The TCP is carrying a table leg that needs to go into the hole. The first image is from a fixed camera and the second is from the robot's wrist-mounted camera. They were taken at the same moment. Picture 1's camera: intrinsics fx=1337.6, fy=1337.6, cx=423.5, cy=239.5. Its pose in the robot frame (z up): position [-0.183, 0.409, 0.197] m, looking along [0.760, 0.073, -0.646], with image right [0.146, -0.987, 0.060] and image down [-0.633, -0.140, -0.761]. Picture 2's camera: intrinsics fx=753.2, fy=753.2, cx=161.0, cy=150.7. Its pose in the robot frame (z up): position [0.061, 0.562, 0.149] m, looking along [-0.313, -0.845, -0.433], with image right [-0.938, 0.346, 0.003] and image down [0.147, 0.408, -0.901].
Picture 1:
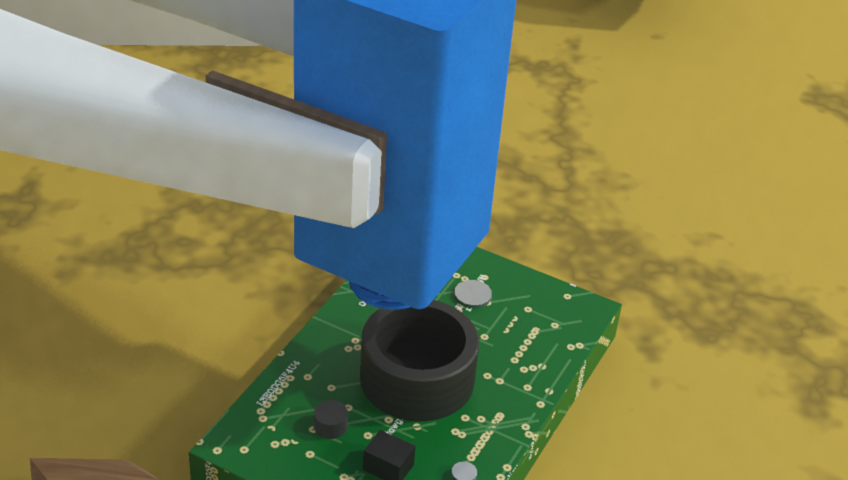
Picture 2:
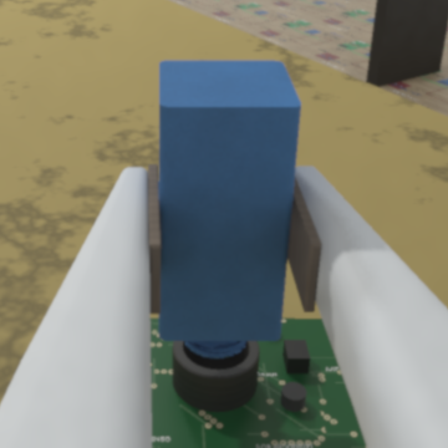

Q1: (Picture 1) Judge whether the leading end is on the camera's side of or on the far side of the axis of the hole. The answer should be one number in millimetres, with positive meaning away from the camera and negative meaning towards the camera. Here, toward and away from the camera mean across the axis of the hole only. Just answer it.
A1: 4
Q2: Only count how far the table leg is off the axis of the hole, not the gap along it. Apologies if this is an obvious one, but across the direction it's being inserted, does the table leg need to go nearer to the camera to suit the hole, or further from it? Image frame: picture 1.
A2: nearer
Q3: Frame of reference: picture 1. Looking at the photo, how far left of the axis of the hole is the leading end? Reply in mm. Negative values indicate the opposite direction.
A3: 6
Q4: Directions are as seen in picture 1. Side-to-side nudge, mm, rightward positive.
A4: 6 mm
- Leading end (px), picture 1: (390, 282)
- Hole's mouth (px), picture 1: (420, 336)
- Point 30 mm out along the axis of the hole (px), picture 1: (430, 213)
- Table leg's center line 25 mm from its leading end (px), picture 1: (397, 176)
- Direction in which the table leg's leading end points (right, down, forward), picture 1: [-0.06, 0.76, 0.65]
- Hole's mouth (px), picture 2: (216, 346)
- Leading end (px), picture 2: (214, 337)
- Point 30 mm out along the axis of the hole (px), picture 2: (220, 246)
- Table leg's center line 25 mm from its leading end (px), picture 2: (218, 249)
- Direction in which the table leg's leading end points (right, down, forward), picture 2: [0.00, 0.90, 0.43]
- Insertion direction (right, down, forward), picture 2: [0.00, 0.90, 0.43]
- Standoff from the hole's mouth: 9 mm
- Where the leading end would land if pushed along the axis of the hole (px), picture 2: (213, 367)
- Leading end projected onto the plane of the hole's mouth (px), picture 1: (388, 318)
